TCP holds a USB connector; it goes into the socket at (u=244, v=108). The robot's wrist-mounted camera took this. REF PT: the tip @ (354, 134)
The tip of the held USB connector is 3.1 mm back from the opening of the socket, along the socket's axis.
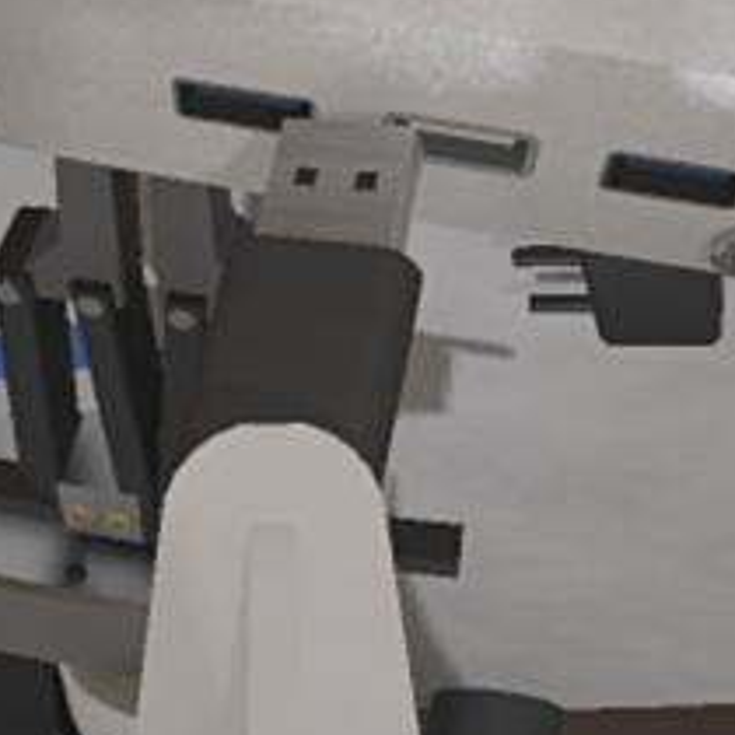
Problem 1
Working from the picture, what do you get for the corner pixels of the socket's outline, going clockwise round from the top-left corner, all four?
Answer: (176, 80), (311, 103), (310, 136), (181, 114)

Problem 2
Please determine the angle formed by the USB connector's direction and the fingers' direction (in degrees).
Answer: 16

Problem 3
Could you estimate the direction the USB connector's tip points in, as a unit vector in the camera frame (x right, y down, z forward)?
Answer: [0.24, -0.84, 0.49]

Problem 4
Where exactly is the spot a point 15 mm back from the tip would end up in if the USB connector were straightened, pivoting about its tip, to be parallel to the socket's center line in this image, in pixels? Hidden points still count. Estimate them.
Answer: (319, 279)

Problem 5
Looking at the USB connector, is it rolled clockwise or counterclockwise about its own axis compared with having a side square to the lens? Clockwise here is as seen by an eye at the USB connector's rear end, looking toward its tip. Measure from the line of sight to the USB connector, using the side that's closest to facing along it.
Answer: Counterclockwise

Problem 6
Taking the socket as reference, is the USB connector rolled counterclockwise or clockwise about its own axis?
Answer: Counterclockwise

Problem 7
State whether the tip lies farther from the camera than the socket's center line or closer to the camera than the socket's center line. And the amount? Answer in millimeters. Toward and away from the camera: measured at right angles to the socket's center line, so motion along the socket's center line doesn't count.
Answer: 4.9 mm closer

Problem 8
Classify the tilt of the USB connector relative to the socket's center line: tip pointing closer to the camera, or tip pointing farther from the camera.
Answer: Closer

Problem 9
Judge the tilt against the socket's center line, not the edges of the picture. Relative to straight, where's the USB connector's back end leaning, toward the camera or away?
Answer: It's leaning away from the camera.

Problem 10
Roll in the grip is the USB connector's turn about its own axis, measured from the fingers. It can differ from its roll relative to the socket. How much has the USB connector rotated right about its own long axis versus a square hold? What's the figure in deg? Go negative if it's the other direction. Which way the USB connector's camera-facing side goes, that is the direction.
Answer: -12
